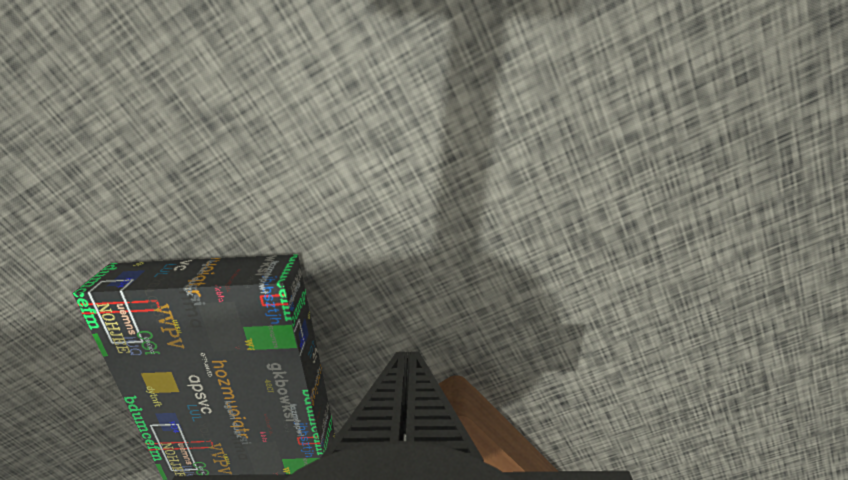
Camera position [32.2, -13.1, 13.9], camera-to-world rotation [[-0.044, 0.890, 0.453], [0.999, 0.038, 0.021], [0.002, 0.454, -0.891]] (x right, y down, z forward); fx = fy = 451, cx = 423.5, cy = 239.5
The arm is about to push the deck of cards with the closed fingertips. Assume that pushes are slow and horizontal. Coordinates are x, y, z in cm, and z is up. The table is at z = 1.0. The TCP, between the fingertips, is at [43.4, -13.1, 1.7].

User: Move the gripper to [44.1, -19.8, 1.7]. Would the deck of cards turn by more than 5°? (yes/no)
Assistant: no

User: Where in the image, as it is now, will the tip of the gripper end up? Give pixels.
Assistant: [222, 375]

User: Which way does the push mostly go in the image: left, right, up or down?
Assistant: left

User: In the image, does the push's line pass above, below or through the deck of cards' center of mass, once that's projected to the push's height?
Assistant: Through it
